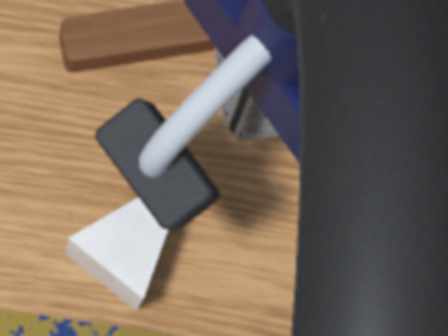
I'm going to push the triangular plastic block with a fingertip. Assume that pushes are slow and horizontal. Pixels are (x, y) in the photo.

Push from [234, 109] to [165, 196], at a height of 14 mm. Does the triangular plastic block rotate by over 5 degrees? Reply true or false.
false
